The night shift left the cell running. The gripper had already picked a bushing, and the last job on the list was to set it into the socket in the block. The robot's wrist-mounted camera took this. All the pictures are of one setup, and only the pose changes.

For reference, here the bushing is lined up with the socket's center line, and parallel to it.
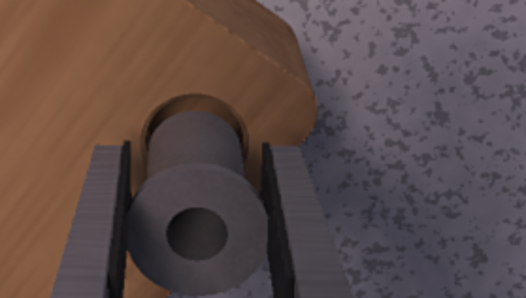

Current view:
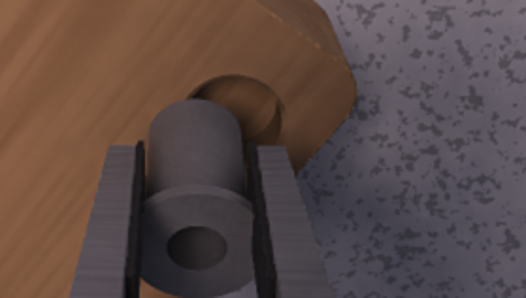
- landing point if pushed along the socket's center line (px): [194, 126]

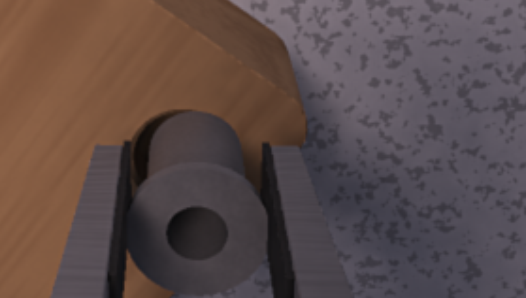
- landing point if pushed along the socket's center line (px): [195, 152]

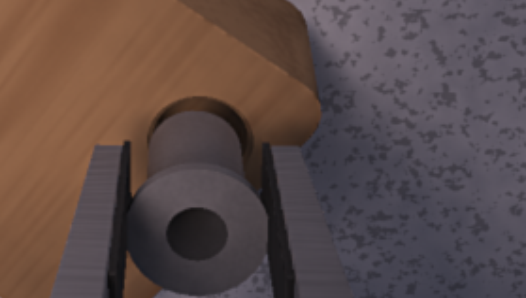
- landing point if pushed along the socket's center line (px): [195, 127]

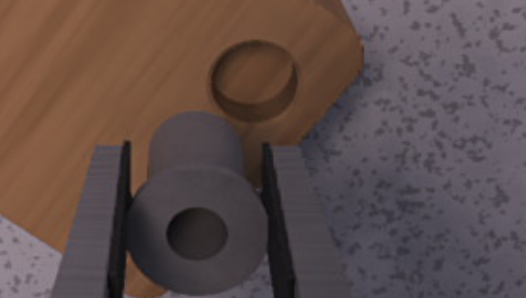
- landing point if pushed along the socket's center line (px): [192, 86]

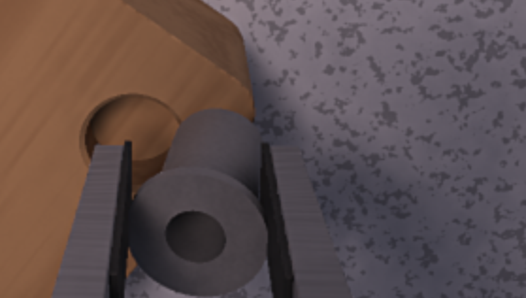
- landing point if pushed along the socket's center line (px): [218, 142]

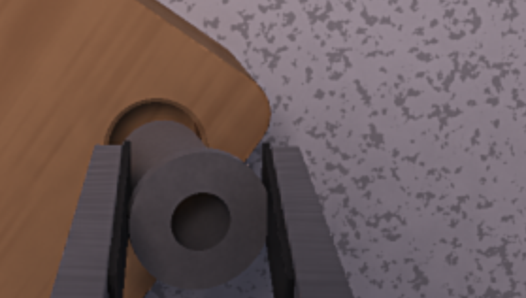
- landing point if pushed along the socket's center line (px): [155, 148]

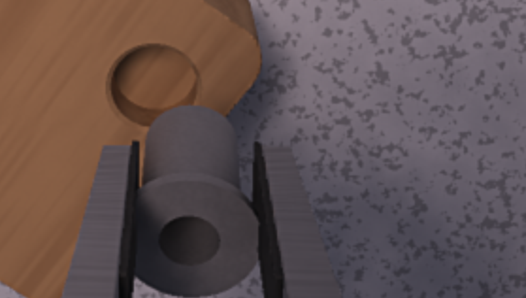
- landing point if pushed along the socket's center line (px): [190, 88]
